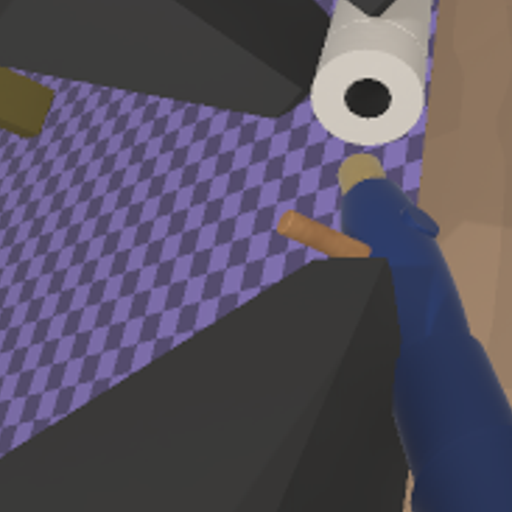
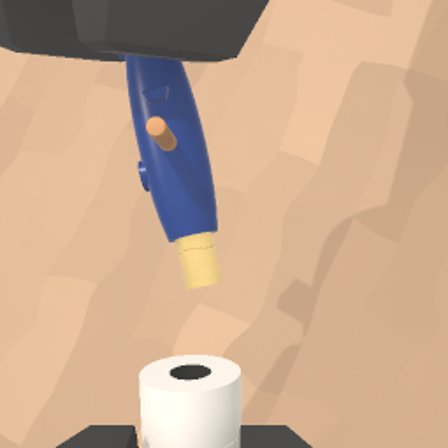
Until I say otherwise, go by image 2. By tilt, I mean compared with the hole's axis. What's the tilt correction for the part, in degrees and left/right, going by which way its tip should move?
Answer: 11° left

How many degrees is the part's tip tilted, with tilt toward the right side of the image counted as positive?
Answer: 11°

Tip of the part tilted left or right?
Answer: Right

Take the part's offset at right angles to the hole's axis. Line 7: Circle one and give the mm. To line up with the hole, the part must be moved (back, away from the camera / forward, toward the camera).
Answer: Forward, toward the camera, 1.3 mm

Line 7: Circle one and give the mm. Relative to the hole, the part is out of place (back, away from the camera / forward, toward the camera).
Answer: Back, away from the camera, 1.3 mm

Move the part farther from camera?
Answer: No

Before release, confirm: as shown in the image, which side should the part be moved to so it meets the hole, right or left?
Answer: Left

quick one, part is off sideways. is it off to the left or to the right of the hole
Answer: to the right

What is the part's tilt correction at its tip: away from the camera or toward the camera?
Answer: The tip needs 13° away from the camera.
